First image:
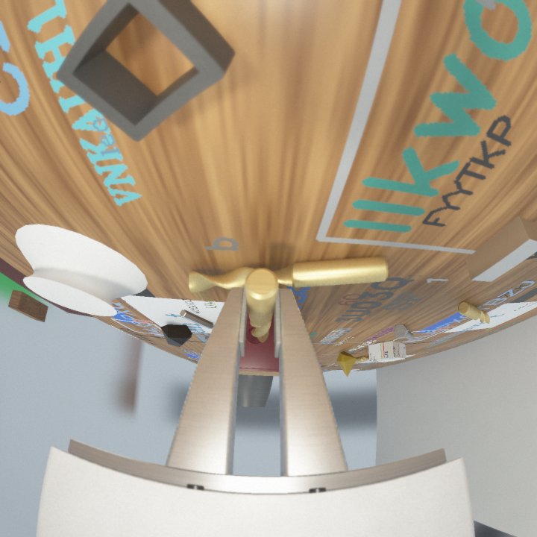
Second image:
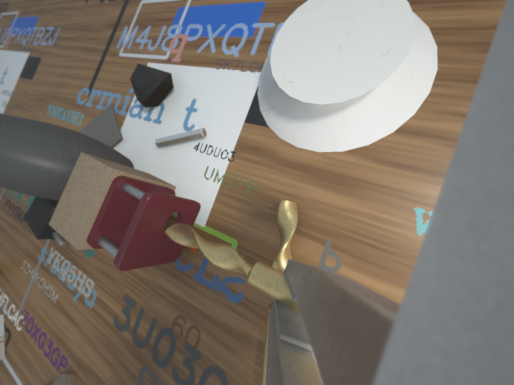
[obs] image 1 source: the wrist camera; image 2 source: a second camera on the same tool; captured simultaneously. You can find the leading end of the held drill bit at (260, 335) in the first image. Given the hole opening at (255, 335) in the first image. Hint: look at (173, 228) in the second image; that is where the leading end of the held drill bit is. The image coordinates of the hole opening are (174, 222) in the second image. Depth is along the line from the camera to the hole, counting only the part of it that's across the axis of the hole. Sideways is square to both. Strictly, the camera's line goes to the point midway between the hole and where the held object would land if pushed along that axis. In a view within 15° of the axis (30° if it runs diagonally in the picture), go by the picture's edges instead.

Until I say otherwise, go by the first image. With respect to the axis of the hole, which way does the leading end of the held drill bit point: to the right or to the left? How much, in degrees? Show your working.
Leading end at (260, 335)
50 mm back along its center line: (260, 319)
If it were straight, that would be at (264, 318)
The difference has a component of 3.6 px to the left
At about 1.76 px/mm, that's 3.6 / 1.76 = 2.0 mm
Its rear end leans asin(2.0 / 50) = 2° that way, so its leading end points to the right
Final answer: 2° right
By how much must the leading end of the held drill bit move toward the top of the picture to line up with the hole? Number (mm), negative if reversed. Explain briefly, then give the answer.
Leading end at (260, 335), hole at (255, 335)
Gap along the axis ≈ 1.4 mm
Pushed straight in, it lands at (259, 335)
Its miss has a component of 0.3 px toward the bottom of the picture
Scale that way ≈ 1.28 px/mm
Offset = 0.3 / 1.28 = 0.2 mm
Final answer: 0.2
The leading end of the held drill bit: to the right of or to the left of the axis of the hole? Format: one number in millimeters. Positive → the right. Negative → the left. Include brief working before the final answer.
Leading end at (260, 335), hole at (255, 335)
Gap along the axis ≈ 1.4 mm
Pushed straight in, it lands at (259, 335)
Its miss has a component of 4.6 px to the right
Scale that way ≈ 1.32 px/mm
Offset = 4.6 / 1.32 = 3.5 mm
Final answer: 3.5
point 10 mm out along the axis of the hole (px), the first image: (255, 332)
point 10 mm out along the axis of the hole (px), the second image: (185, 229)
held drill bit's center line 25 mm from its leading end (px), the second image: (203, 244)
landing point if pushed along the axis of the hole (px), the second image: (171, 227)
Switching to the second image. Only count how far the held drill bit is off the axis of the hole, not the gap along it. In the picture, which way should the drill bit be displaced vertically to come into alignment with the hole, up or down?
Up
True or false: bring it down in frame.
False
